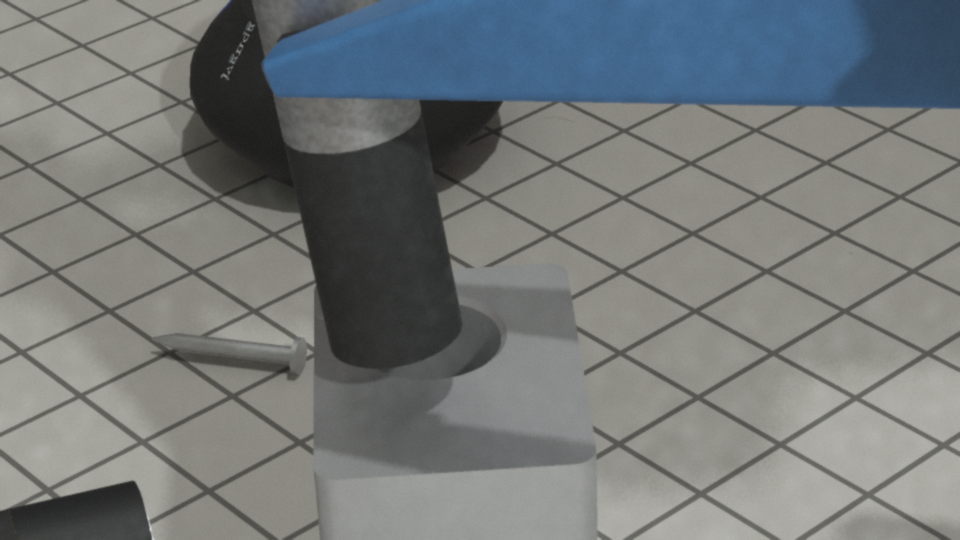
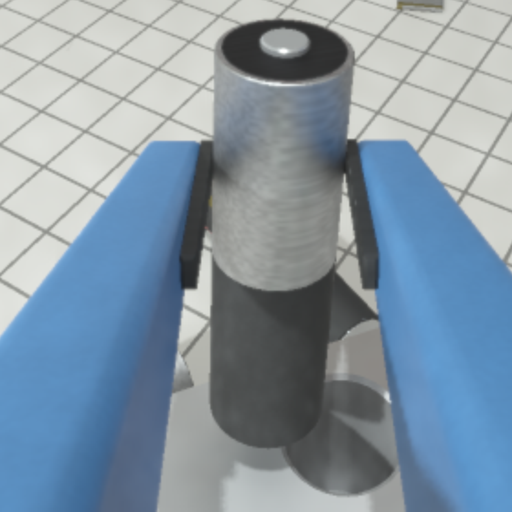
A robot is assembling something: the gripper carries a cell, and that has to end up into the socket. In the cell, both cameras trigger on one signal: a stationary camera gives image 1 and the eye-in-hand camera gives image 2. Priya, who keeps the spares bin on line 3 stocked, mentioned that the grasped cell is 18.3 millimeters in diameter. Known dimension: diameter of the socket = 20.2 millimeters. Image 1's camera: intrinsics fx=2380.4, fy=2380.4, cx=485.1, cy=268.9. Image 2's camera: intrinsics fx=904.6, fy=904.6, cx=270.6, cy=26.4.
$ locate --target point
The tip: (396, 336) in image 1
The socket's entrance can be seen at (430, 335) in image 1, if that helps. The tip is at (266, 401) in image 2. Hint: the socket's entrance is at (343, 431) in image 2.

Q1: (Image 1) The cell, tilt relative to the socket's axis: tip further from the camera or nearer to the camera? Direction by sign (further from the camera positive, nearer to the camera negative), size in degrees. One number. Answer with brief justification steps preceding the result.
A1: Tip at (396, 336)
30 mm back along its center line: (354, 137)
If it were straight, that would be at (383, 143)
The difference has a component of 10.9 px further from the camera
At about 3.75 px/mm, that's 10.9 / 3.75 = 2.9 mm
Its rear end leans asin(2.9 / 30) = 6° that way, so its tip points nearer to the camera
=> -6
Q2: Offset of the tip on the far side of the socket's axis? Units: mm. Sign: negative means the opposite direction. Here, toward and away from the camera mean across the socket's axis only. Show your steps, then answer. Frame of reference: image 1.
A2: Image 1: tip at (396, 336), socket at (430, 335)
Image 2: tip at (266, 401), socket at (343, 431)
Let g be the gap along the axis, d the offset away from image 1's camera, and s the offset to the right in image 1
s ≈ -4.6 mm
In image 1 it looks 0.2 mm out along the axis: 0.83 g + 0.56 d = 0.2
In image 2 it looks -12.8 mm across the axis (right is positive): 0.89 d + 0.46 s = -12.8
Solving: g = 8.3 mm, d = -12.0 mm
=> -12.0
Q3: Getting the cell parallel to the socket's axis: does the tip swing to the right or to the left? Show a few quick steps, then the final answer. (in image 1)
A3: Tip at (396, 336)
30 mm back along its center line: (354, 137)
If it were straight, that would be at (383, 143)
The difference has a component of 28.4 px to the left
At about 7.72 px/mm, that's 28.4 / 7.72 = 3.7 mm
Its rear end leans asin(3.7 / 30) = 7° that way, so its tip points to the right
=> Left
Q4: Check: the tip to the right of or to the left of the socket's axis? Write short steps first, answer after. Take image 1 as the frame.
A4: Tip at (396, 336), socket at (430, 335)
Gap along the axis ≈ 8.3 mm
Pushed straight in, it lands at (400, 386)
Its miss has a component of 33.2 px to the left
Scale that way ≈ 7.15 px/mm
Offset = 33.2 / 7.15 = 4.6 mm
=> Left
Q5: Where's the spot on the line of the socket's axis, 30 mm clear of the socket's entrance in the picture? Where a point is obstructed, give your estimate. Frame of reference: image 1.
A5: (419, 152)
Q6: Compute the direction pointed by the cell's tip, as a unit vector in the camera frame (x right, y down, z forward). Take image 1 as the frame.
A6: [0.17, 0.88, 0.45]
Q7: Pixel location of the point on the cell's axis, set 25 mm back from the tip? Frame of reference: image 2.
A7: (272, 283)
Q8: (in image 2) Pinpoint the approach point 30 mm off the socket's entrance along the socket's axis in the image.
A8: (351, 318)
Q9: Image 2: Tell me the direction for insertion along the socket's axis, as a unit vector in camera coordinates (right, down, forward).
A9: [0.01, 0.82, 0.58]
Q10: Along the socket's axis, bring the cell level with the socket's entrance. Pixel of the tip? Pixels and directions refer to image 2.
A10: (266, 430)
